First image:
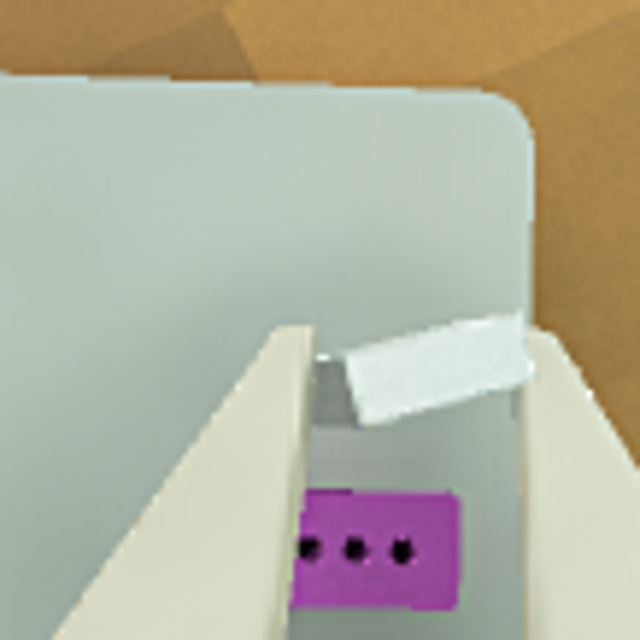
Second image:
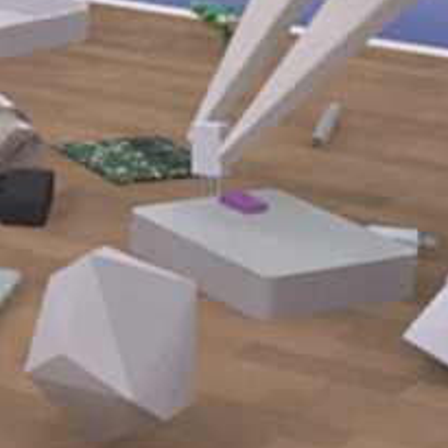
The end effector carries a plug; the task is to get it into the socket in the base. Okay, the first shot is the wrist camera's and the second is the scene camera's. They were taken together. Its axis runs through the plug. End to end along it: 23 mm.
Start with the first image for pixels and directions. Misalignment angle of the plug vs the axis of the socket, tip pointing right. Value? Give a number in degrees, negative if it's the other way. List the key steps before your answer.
Tip at (362, 376)
20 mm back along its center line: (429, 371)
If it were straight, that would be at (388, 372)
The difference has a component of 41.7 px right
At about 15.9 px/mm, that's 41.7 / 15.9 = 2.6 mm
Its back end leans asin(2.6 / 20) = 7° that way, so its tip points left
=> -7
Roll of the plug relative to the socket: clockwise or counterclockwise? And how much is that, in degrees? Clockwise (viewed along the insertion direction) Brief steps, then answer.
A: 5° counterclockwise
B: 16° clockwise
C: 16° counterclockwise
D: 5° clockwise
Across its tip, its midline runs from (360, 368) to (364, 384)
Matched to the socket, that would run from (362, 367) to (362, 384)
So it's rolled about 16° counterclockwise
=> C
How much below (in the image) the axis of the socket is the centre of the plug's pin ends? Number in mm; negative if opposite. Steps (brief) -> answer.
Tip at (362, 376), socket at (356, 550)
Gap along the axis ≈ 2.5 mm
Pushed straight in, it lands at (359, 376)
Its miss has a component of 173.8 px up in the image
Scale that way ≈ 13.33 px/mm
Offset = 173.8 / 13.33 = 13.0 mm
=> -13.0
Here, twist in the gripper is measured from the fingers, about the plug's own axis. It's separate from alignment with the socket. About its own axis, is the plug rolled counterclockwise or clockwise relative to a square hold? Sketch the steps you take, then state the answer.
Across its tip, its midline runs from (360, 368) to (364, 384)
Square in the fingers, that would run from (362, 367) to (362, 384)
So it's rolled about 16° counterclockwise
=> counterclockwise
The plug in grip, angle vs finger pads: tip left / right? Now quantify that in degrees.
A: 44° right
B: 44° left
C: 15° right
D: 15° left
D
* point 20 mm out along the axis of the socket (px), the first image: (380, 578)
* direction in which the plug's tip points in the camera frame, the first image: [-0.20, 0.10, 0.97]
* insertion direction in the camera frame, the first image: [-0.07, 0.10, 0.99]
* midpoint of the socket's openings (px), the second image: (243, 198)
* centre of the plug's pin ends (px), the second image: (211, 195)
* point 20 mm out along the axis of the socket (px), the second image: (248, 138)
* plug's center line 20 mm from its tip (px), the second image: (210, 133)
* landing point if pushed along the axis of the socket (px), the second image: (210, 202)
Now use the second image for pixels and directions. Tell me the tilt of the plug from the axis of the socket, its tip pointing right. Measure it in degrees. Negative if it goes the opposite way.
5
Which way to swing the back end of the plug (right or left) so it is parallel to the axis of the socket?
right
